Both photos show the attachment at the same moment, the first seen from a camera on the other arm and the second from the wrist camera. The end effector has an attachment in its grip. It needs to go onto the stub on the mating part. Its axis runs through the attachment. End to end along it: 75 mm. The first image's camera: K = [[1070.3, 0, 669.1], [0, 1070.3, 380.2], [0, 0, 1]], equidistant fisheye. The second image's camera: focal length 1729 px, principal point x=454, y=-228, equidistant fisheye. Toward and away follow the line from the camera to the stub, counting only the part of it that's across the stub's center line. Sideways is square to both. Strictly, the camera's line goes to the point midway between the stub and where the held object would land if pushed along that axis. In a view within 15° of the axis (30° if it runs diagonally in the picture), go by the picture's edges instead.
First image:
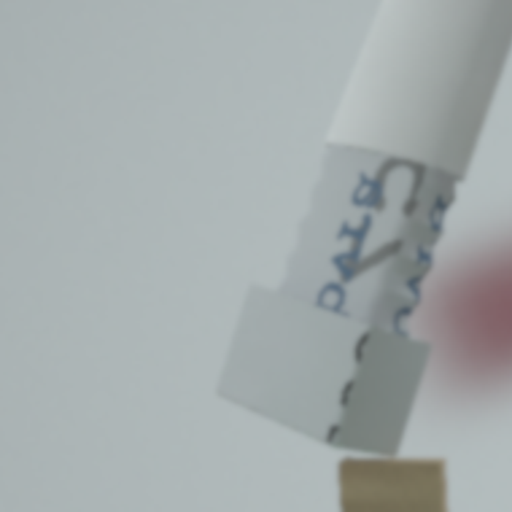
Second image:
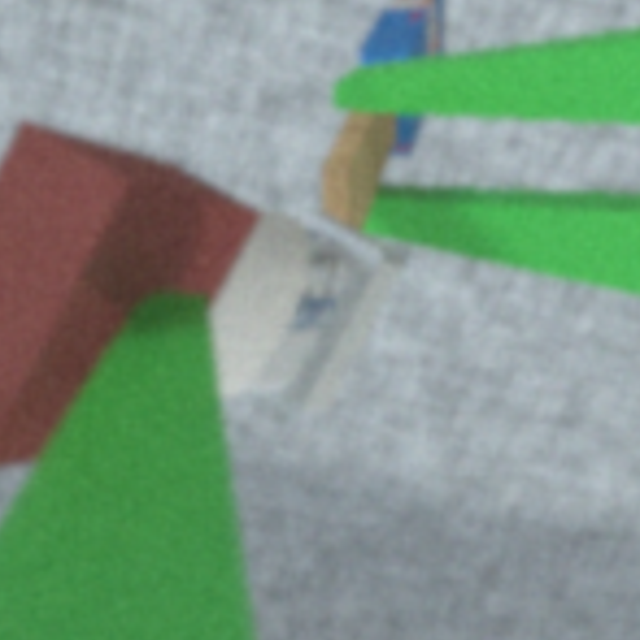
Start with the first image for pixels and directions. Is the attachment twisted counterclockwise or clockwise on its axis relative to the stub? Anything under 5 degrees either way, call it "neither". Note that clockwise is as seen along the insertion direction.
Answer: Clockwise

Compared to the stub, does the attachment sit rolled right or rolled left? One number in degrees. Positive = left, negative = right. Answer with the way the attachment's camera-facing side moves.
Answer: +25

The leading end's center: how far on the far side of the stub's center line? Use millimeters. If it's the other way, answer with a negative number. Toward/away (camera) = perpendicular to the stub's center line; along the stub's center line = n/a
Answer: +3.2

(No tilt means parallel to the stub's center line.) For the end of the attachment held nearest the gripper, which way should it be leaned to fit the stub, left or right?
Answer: left

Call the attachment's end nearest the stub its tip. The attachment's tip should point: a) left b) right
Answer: b

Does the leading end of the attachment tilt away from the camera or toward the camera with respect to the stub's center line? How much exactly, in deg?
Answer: Toward, 2 degrees

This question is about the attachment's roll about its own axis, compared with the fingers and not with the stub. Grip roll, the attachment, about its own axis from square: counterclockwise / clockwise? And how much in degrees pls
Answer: Clockwise, 27 degrees
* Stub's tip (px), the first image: x=391, y=460
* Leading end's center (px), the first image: x=303, y=425
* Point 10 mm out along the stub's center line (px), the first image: x=387, y=353
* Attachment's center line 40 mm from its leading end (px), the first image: x=440, y=34
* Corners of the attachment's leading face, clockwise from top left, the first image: x=211, y=392, x=278, y=405, x=399, y=458, x=334, y=448
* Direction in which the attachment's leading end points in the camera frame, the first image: [-0.31, 0.95, -0.03]
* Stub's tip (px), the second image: x=335, y=215
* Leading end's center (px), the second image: x=325, y=310
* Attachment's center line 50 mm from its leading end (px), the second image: x=150, y=303
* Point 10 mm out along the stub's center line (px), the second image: x=322, y=244
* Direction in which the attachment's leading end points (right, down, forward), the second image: [0.17, 0.31, 0.94]
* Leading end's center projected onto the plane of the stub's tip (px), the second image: x=329, y=300
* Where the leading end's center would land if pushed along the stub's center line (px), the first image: x=305, y=458
